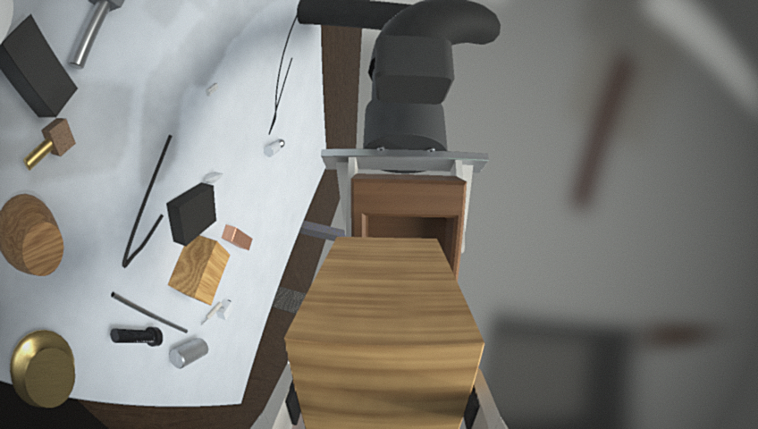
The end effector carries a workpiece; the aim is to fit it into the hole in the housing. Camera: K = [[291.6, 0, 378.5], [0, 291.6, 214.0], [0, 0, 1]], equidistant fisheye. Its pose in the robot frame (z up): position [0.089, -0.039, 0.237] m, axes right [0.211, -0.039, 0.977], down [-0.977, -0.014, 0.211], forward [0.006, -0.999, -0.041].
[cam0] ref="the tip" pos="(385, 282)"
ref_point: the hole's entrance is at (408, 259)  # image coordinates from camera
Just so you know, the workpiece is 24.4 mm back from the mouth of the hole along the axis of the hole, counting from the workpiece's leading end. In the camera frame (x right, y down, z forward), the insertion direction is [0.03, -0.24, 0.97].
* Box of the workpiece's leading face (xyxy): [337, 236, 436, 321]
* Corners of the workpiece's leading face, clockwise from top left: (337, 236), (436, 238), (428, 321), (340, 319)
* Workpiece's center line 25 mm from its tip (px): (385, 308)
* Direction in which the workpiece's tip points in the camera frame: [0.03, -0.24, 0.97]
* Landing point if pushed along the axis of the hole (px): (386, 263)
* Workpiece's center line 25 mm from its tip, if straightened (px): (385, 308)

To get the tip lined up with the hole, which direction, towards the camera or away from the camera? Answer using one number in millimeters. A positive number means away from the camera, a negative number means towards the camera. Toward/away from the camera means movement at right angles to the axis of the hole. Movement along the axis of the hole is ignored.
-1

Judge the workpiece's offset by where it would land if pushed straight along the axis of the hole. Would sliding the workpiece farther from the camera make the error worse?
Yes

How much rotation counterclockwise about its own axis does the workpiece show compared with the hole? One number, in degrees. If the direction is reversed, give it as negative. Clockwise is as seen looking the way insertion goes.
0.0

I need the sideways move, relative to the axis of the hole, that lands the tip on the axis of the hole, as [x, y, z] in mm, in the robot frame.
[4.9, 0.5, 12.4]

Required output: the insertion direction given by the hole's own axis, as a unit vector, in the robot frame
[0.25, -0.97, -0.06]

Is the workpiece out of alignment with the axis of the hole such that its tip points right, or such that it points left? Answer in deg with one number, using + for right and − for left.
0.0

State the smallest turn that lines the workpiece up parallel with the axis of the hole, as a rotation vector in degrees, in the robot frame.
[0, 0, 0]
